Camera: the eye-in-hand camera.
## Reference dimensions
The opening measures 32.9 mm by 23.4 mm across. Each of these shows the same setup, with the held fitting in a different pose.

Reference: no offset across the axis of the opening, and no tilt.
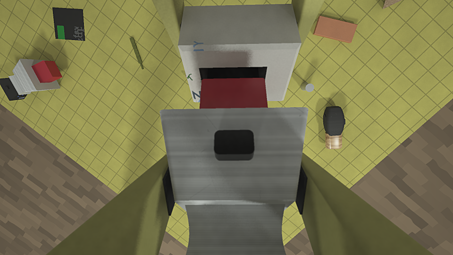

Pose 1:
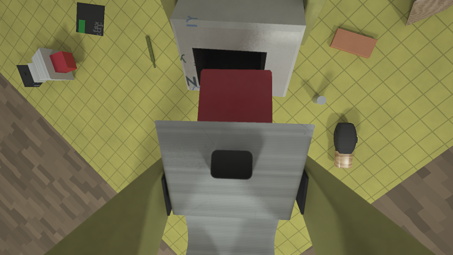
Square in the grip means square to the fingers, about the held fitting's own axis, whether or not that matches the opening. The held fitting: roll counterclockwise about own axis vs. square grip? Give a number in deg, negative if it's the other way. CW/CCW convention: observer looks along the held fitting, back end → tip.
1
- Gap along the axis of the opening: 5.9 mm

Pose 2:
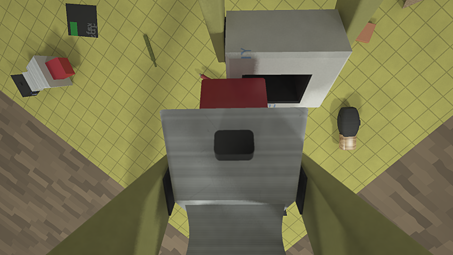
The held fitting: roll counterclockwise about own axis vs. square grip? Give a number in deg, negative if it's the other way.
0
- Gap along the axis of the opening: 1.1 mm

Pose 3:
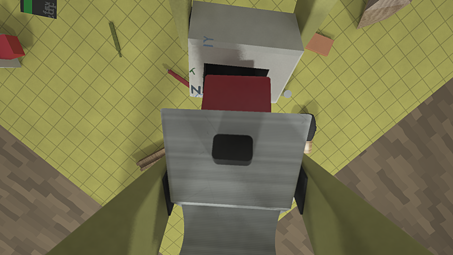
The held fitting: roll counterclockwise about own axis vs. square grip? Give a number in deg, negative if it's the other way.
0
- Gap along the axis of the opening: 9.0 mm

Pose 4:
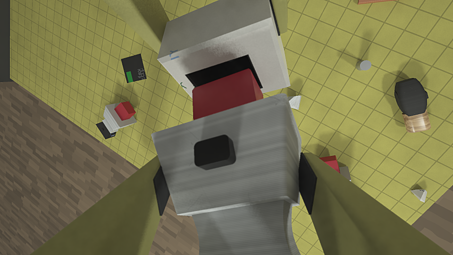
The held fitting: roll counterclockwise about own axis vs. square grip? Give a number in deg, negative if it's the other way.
21
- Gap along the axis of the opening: 4.0 mm

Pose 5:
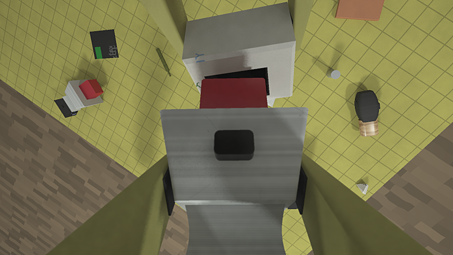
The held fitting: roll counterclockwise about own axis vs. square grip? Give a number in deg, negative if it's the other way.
0
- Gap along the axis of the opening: 8.8 mm

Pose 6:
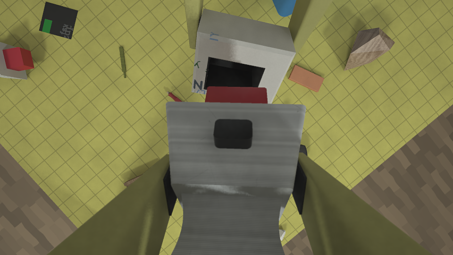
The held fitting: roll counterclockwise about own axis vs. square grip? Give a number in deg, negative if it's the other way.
0
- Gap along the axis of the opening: 20.7 mm

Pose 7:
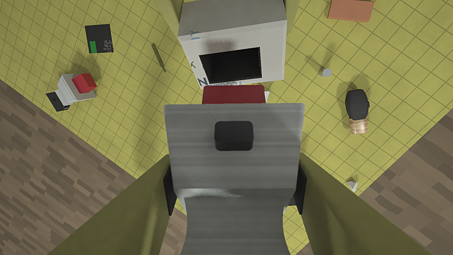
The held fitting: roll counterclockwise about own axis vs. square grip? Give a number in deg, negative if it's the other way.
0
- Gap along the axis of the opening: 22.1 mm
